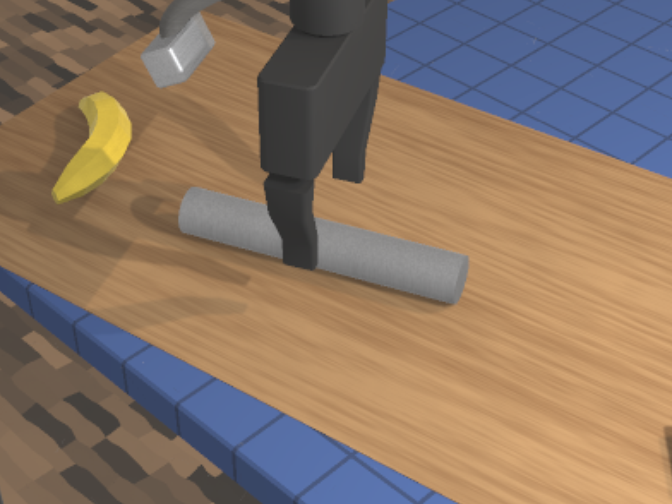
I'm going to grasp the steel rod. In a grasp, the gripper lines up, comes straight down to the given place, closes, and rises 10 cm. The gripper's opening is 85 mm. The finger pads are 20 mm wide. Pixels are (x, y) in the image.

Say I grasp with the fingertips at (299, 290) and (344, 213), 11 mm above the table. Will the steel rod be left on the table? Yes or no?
No
